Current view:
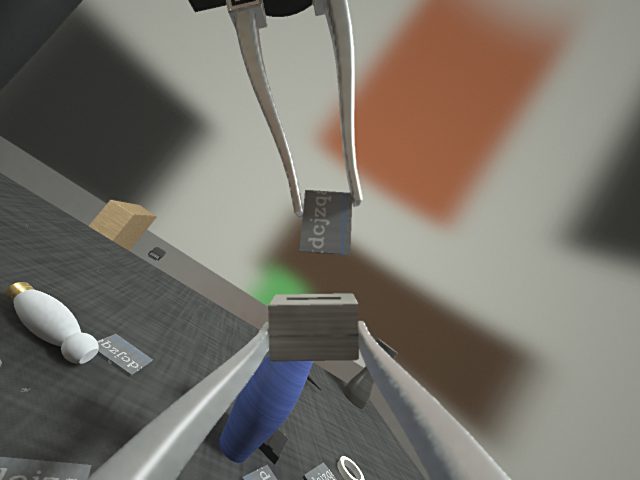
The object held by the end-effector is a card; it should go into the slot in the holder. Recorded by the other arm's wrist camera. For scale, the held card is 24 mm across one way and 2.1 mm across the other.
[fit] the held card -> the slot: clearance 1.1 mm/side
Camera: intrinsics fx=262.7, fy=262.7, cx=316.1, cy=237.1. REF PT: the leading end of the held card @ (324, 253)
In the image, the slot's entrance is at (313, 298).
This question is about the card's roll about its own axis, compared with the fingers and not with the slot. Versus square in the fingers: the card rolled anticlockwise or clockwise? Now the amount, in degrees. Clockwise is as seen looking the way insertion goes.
anticlockwise, 5°
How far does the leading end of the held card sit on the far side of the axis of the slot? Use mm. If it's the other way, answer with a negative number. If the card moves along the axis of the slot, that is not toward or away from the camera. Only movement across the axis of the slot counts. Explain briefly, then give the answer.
Leading end at (324, 253), slot at (313, 298)
Gap along the axis ≈ 21.3 mm
Pushed straight in, it lands at (325, 298)
Its miss has a component of 0.3 px further from the camera
Scale that way ≈ 0.55 px/mm
Offset = 0.3 / 0.55 = 0.5 mm
Answer: 0.5
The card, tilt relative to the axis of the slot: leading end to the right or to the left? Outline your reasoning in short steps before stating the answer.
Leading end at (324, 253)
30 mm back along its center line: (328, 195)
If it were straight, that would be at (323, 189)
The difference has a component of 5.3 px to the right
At about 2.05 px/mm, that's 5.3 / 2.05 = 2.6 mm
Its back end leans asin(2.6 / 30) = 5° that way, so its leading end points to the left
Answer: left
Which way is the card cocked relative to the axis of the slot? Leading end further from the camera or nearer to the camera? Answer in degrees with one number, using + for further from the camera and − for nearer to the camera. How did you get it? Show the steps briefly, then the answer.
If it were straight, the card would be seen about 85° from end-on
It's seen about 103° from end-on
Its back end leans 103 - 85 = 18° further from the camera, so its leading end points nearer to the camera
Answer: -18
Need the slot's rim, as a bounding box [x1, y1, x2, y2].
[285, 296, 341, 300]
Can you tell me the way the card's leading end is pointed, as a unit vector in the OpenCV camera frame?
[-0.07, 0.96, -0.28]
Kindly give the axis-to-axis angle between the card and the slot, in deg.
19°
